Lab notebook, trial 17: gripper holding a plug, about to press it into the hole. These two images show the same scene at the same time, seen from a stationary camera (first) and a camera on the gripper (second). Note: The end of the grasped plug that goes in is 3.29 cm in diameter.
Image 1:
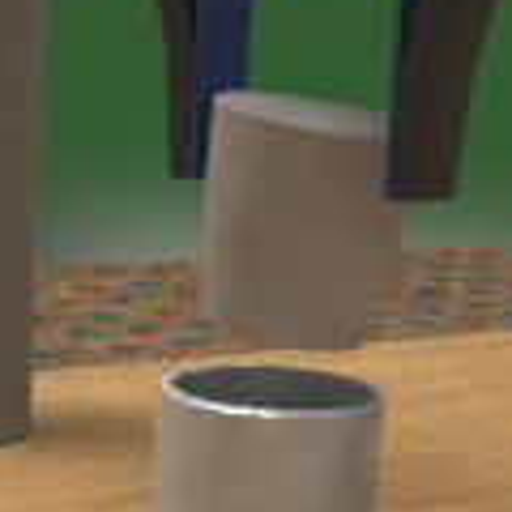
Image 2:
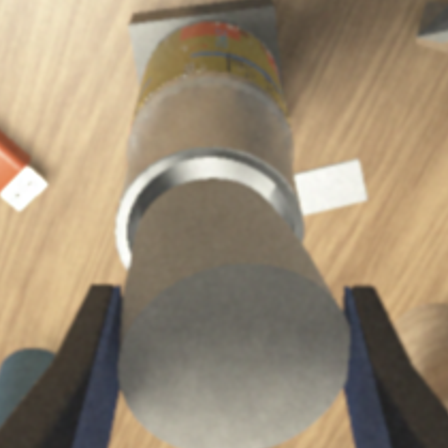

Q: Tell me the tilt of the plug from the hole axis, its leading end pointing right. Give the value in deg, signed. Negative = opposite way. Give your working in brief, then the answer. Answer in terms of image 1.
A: Leading end at (285, 327)
30 mm back along its center line: (315, 149)
If it were straight, that would be at (296, 145)
The difference has a component of 18.7 px right
At about 6.15 px/mm, that's 18.7 / 6.15 = 3.0 mm
Its rear end leans asin(3.0 / 30) = 6° that way, so its leading end points left
Answer: -6
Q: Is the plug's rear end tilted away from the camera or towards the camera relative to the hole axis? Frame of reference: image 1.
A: Towards
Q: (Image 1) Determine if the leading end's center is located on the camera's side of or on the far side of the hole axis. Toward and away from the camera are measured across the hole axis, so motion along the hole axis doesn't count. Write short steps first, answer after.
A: Image 1: leading end at (285, 327), hole at (271, 387)
Image 2: leading end at (209, 245), hole at (210, 235)
Let g be the gap along the axis, d the offset away from image 1's camera, and s the offset to the right in image 1
s ≈ 1.6 mm
In image 1 it looks 10.2 mm out along the axis: 0.98 g + 0.21 d = 10.2
In image 2 it looks 1.8 mm out along the axis: 0.49 g - 0.75 d - 0.45 s = 1.8
Solving: g = 9.8 mm, d = 3.0 mm
Answer: Far side
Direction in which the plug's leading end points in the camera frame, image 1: [-0.16, 0.92, 0.35]
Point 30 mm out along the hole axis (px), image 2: (209, 323)
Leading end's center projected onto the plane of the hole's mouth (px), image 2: (209, 220)
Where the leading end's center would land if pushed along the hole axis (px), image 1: (281, 384)
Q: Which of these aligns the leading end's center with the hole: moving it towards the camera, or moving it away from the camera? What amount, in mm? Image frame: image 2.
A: 3.3 mm away
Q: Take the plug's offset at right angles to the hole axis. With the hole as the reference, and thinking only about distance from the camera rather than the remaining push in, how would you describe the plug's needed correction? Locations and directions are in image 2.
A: Further from the camera
